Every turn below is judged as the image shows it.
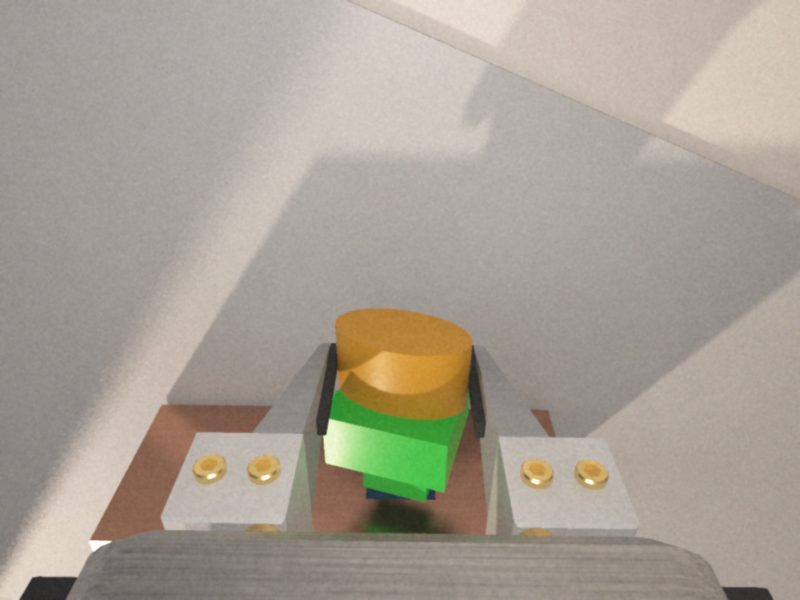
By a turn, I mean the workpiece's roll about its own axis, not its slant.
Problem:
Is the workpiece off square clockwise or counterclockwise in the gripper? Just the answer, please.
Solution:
clockwise
